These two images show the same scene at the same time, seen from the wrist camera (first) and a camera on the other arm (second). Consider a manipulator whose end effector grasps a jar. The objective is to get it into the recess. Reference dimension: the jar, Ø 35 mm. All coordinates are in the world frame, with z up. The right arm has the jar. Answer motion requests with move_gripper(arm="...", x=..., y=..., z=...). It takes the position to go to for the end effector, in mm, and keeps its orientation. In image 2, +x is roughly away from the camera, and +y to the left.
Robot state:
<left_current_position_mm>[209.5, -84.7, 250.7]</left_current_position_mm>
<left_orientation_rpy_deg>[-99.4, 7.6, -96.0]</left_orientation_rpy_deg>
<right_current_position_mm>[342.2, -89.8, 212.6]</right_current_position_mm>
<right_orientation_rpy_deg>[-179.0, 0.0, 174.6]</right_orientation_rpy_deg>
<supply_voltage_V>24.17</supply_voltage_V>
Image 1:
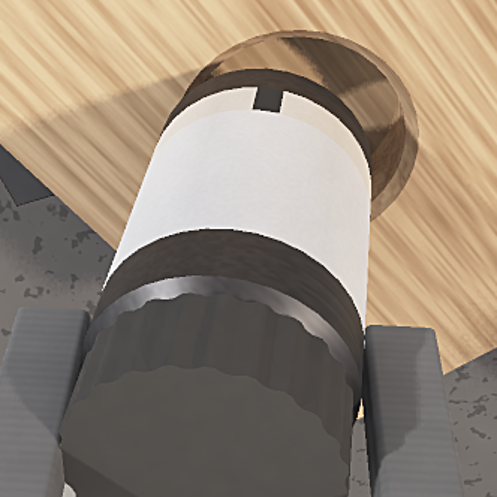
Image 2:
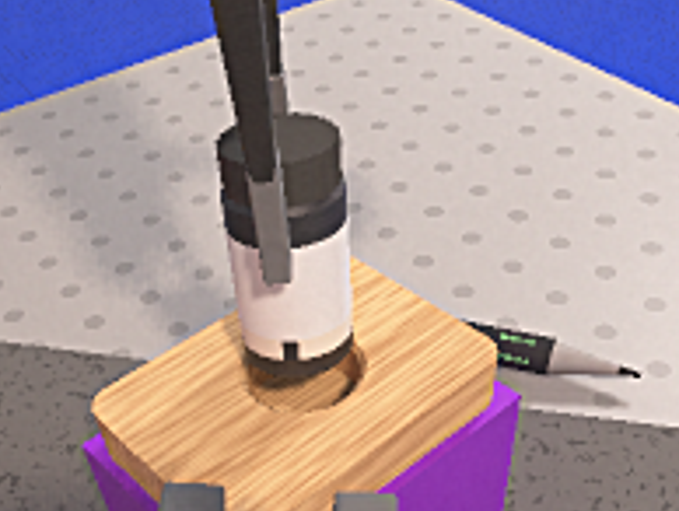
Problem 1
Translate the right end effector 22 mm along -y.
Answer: move_gripper(arm="right", x=342.2, y=-111.8, z=212.6)
